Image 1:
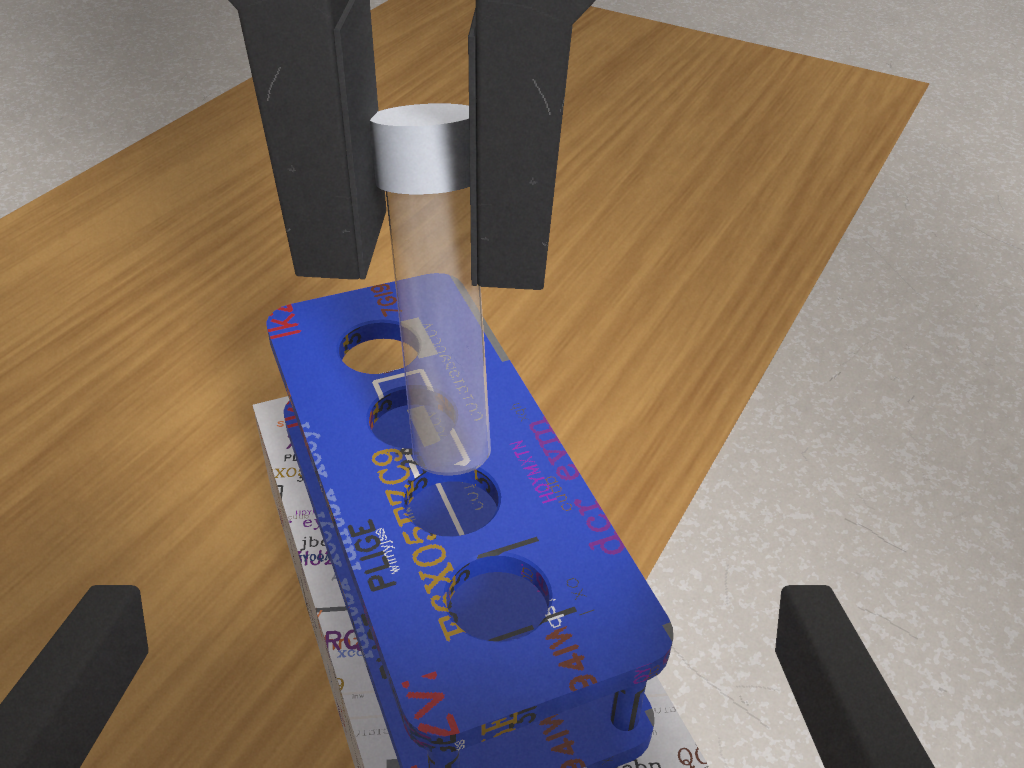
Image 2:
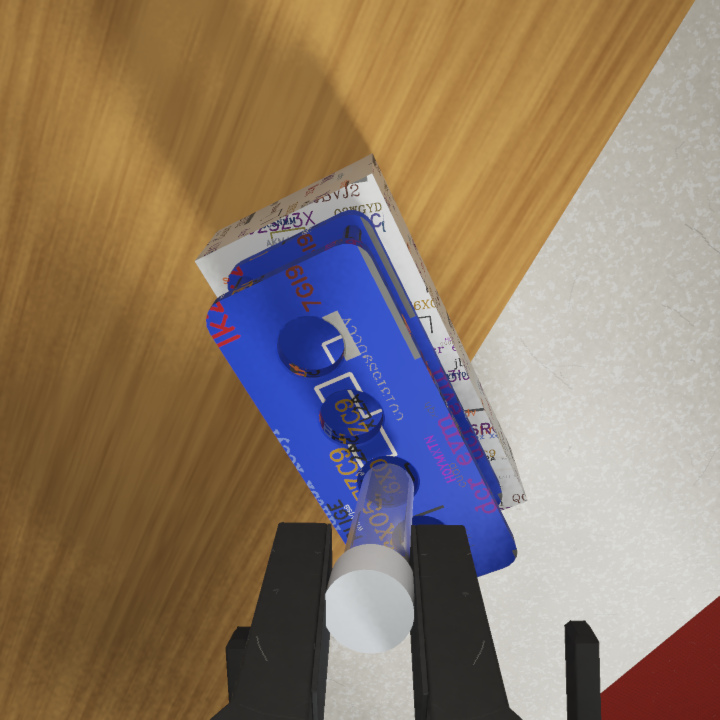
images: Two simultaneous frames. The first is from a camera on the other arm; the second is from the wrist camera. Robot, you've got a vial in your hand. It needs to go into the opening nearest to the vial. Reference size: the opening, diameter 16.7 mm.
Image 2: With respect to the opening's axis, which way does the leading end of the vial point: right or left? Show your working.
Leading end at (387, 486)
50 mm back along its center line: (372, 586)
If it were straight, that would be at (391, 643)
The difference has a component of 17.9 px left
At about 5.19 px/mm, that's 17.9 / 5.19 = 3.4 mm
Its back end leans asin(3.4 / 50) = 4° that way, so its leading end points right
So: Right
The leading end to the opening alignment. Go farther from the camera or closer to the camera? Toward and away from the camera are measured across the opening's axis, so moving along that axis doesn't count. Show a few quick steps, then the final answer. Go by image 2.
Image 2: leading end at (387, 486), opening at (387, 482)
Image 1: leading end at (452, 456), opening at (451, 497)
Let g be the gap along the axis, d the offset away from image 2's camera, and s the offset to the right in image 2
s ≈ 0.1 mm
In image 2 it looks 1.2 mm out along the axis: 0.6 g + 0.8 d = 1.2
In image 1 it looks 7.0 mm out along the axis: 0.66 g - 0.75 d - 0.08 s = 7.0
Solving: g = 6.7 mm, d = -3.5 mm
So: Farther
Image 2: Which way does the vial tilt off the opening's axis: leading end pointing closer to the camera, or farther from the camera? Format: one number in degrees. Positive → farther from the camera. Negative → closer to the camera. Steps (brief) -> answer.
Leading end at (387, 486)
50 mm back along its center line: (372, 586)
If it were straight, that would be at (391, 643)
The difference has a component of 50.1 px closer to the camera
At about 3.77 px/mm, that's 50.1 / 3.77 = 13.3 mm
Its back end leans asin(13.3 / 50) = 15° that way, so its leading end points farther from the camera
So: 15
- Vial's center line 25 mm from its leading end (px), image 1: (441, 325)
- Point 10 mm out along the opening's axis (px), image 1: (449, 458)
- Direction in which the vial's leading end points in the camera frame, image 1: [0.04, 0.89, 0.45]
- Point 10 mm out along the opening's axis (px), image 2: (388, 505)
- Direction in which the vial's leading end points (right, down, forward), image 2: [0.10, -0.19, 0.98]
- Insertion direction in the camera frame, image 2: [0.02, -0.45, 0.89]
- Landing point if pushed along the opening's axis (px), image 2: (387, 471)
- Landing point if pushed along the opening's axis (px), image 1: (453, 482)
